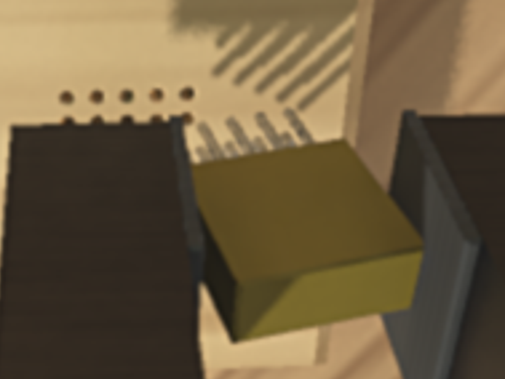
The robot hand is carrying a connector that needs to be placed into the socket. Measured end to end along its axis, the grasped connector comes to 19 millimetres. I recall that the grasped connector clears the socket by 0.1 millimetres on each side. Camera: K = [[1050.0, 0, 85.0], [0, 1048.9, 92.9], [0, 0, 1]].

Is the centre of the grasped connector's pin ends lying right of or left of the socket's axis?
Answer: Right
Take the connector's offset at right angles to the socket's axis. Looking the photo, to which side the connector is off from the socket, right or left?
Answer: Right
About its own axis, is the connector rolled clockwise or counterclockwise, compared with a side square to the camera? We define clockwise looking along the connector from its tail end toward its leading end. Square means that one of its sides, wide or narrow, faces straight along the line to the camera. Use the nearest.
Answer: Clockwise
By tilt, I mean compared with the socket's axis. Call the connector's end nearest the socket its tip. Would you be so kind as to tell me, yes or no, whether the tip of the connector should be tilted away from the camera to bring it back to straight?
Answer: Yes
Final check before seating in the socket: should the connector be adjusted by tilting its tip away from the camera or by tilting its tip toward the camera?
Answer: It should be adjusted by tilting its tip 5° away from the camera.
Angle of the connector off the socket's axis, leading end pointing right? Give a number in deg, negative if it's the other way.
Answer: -13
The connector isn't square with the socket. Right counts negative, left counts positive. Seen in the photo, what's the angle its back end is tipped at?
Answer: -13°
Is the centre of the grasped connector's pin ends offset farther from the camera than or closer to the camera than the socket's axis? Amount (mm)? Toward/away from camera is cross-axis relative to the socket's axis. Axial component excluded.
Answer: 2.3 mm farther
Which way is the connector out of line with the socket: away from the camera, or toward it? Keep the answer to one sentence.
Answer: It is out of line away from the camera.
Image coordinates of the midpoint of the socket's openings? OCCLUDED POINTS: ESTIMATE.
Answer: [127, 108]
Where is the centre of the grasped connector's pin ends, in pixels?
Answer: [229, 133]
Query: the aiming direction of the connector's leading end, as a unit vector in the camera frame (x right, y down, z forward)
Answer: [-0.25, -0.55, 0.80]
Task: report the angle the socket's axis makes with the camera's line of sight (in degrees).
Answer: 33
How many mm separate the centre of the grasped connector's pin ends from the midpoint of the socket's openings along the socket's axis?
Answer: 2.6 mm
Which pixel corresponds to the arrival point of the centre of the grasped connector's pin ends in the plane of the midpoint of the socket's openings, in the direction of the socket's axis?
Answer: [225, 116]
